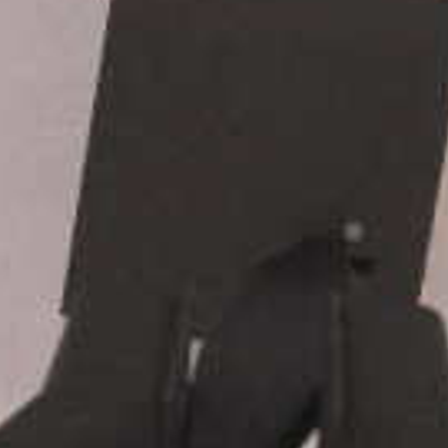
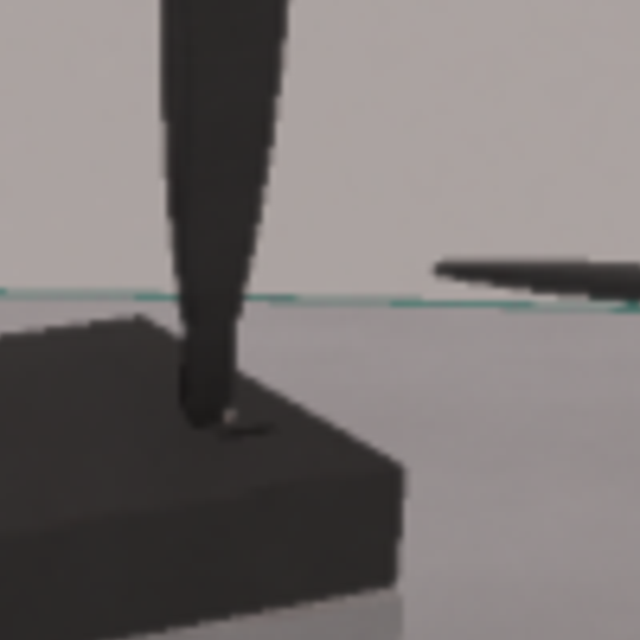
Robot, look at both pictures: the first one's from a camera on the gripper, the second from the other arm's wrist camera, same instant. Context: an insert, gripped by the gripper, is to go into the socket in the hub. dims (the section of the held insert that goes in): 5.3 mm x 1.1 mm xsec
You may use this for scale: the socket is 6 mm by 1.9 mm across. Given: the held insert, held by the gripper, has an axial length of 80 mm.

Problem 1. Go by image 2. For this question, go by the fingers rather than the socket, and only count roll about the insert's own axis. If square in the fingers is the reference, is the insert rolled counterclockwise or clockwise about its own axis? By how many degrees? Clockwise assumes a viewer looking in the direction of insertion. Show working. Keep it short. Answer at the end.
Across its tip, its midline runs from (193, 429) to (217, 423)
Square in the fingers, that would run from (192, 428) to (217, 423)
So it's rolled about 1° counterclockwise
Answer: 1 degree counterclockwise

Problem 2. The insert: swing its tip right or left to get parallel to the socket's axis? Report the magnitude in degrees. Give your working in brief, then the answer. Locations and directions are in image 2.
Tip at (205, 426)
30 mm back along its center line: (220, 99)
If it were straight, that would be at (220, 99)
The difference has a component of 0.0 px right
At about 11.63 px/mm, that's 0.0 / 11.63 = 0.0 mm
Its back end leans asin(0.0 / 30) = 0° that way
Answer: 0 degrees

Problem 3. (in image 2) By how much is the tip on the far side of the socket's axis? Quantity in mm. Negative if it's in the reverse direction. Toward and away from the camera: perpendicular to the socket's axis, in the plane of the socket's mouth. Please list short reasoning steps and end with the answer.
Image 2: tip at (205, 426), socket at (247, 432)
Image 1: tip at (326, 237), socket at (348, 262)
Let g be the gap along the axis, d the offset away from image 2's camera, and s the offset to the right in image 2
s ≈ -3.8 mm
In image 2 it looks 0.3 mm out along the axis: 0.94 g + 0.34 d = 0.3
In image 1 it looks -1.9 mm out along the axis: 0.22 g - 0.89 d + 0.4 s = -1.9
Solving: g = 0.2 mm, d = 0.5 mm
Answer: 0.5
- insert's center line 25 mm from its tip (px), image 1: (305, 286)
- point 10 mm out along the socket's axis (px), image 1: (341, 282)
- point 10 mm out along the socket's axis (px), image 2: (253, 325)
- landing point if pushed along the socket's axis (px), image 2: (205, 428)
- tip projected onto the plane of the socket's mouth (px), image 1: (326, 237)
